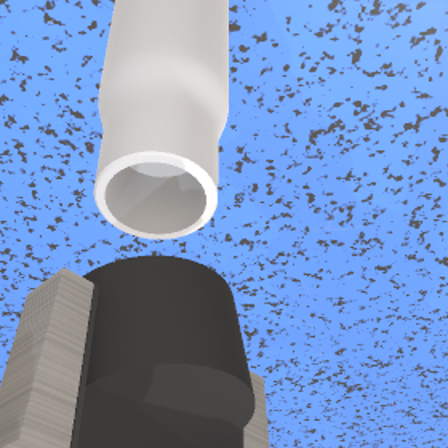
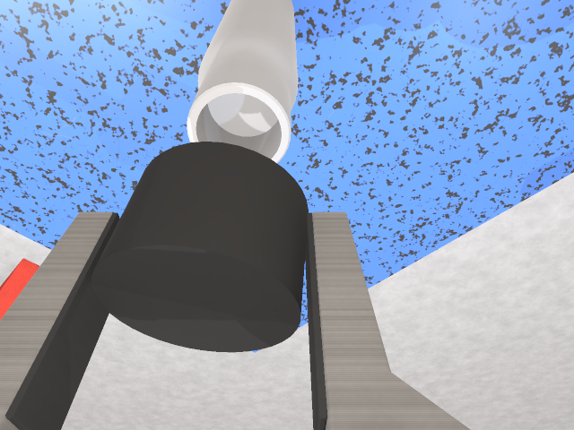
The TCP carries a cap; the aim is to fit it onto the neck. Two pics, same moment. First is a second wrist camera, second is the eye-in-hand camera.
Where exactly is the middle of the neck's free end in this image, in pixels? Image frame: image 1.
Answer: [155, 200]
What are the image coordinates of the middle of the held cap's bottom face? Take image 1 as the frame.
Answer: [146, 313]
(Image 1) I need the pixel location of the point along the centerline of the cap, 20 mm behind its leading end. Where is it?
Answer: [156, 405]
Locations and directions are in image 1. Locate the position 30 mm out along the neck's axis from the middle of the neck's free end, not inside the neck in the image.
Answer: [145, 314]
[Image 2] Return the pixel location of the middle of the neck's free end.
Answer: [239, 134]
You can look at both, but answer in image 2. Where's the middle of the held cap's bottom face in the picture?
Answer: [225, 208]
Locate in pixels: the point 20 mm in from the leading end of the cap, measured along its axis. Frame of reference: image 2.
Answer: [201, 295]
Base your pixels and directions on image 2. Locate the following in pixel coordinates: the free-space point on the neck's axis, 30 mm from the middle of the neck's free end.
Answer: [224, 207]
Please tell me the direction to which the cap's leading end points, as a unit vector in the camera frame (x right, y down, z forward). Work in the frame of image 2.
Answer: [0.09, -0.74, 0.67]
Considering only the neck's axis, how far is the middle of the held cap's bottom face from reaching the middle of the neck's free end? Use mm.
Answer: 29.9 mm
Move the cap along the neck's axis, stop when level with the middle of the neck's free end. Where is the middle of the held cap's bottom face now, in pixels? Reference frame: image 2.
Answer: [239, 135]
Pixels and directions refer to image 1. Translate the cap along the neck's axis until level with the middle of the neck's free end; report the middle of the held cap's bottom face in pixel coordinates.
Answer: [156, 199]
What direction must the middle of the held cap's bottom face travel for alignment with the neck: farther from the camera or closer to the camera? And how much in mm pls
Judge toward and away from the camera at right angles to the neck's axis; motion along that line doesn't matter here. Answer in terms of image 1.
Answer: farther, 0.2 mm
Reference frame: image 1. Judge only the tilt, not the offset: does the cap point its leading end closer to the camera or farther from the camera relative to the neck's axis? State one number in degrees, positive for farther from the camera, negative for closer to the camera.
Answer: 3
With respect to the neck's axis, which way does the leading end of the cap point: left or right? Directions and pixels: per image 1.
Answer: left
